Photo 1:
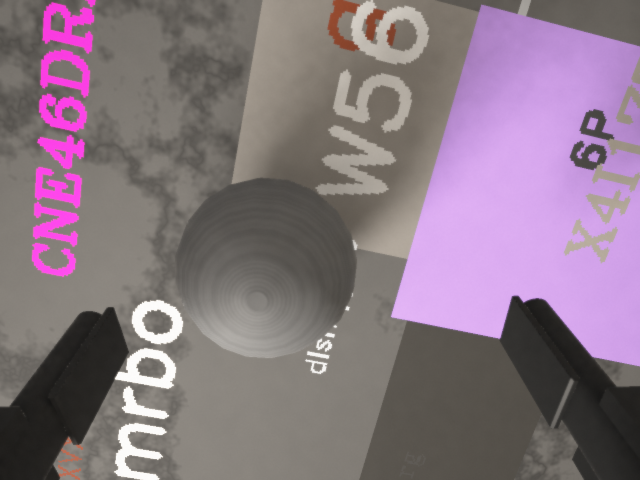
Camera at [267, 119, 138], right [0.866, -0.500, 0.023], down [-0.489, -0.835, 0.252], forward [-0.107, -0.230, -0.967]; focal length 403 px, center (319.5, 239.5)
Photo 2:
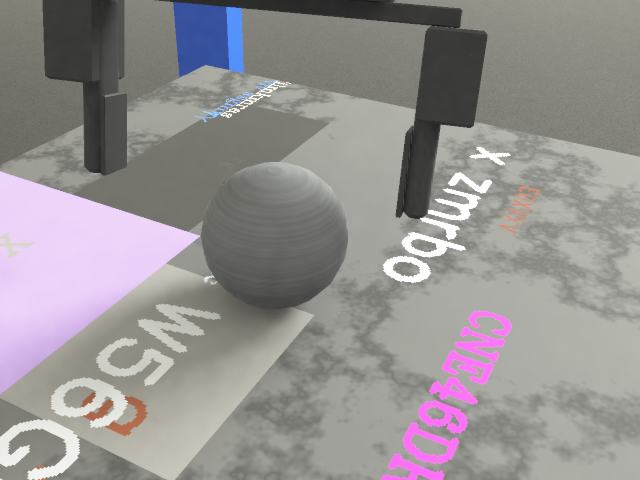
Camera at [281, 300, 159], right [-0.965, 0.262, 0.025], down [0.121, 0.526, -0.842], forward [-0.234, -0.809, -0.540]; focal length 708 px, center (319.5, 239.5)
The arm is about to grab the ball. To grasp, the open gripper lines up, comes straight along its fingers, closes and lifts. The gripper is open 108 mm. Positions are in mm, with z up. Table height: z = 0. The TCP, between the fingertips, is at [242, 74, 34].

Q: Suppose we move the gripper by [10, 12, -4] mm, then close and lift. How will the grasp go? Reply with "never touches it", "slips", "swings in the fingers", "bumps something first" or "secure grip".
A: secure grip
